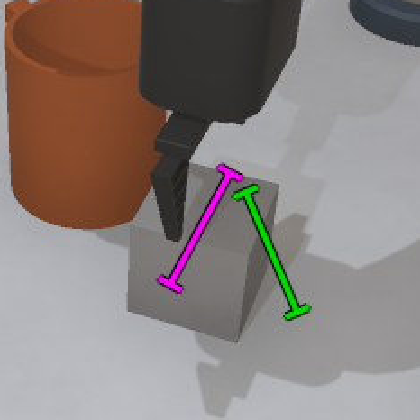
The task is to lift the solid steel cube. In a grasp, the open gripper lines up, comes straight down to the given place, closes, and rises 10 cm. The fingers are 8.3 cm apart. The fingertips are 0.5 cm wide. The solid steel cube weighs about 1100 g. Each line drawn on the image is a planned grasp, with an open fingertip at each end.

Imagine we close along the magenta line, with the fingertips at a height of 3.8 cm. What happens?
It's held firmly, and lifts cleanly.
